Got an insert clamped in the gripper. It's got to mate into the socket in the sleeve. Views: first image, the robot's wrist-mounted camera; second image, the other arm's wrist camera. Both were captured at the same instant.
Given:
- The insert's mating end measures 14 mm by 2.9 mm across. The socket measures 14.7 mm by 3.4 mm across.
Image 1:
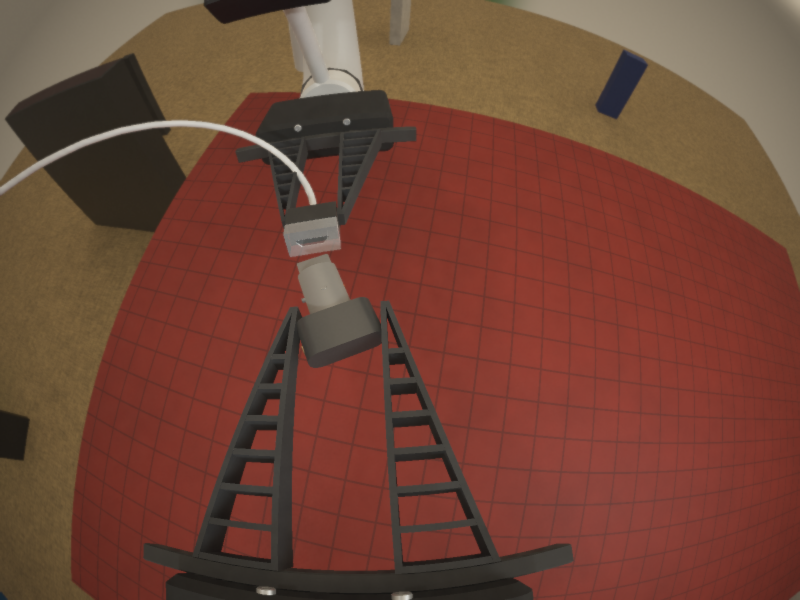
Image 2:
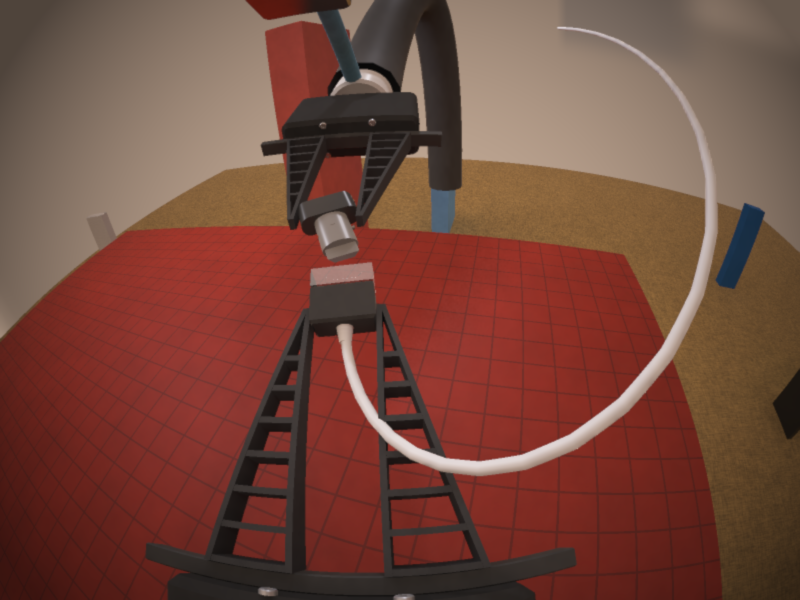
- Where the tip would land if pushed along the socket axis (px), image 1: [313, 245]
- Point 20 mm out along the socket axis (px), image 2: [343, 239]
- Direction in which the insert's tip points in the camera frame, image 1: [-0.42, -0.76, 0.49]
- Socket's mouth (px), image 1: [312, 241]
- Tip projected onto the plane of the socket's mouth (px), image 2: [344, 278]
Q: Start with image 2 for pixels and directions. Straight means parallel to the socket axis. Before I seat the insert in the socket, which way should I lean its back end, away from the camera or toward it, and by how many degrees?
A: Toward the camera, by 11 degrees.
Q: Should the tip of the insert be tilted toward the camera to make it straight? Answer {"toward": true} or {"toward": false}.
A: {"toward": false}
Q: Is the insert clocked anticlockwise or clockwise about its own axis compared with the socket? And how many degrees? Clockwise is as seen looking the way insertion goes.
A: 0 degrees
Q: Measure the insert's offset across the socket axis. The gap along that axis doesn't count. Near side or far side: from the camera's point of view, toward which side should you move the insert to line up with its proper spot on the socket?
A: Near side
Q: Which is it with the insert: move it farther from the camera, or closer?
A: Move it closer to the camera, 2.0 mm.
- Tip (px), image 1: [312, 260]
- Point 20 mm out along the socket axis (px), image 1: [311, 270]
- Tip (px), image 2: [344, 257]
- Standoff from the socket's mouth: 11.2 mm
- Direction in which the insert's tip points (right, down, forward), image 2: [0.36, 0.71, -0.61]
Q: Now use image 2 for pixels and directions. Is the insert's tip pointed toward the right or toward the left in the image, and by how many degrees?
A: Toward the right, 13°
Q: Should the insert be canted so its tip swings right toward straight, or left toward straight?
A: Left
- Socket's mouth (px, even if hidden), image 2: [343, 275]
